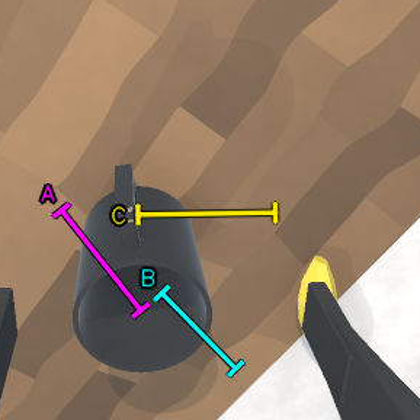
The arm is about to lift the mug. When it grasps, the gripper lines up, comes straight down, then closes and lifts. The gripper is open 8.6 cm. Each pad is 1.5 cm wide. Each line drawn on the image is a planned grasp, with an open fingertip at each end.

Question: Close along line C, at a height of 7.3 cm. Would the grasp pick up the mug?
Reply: No
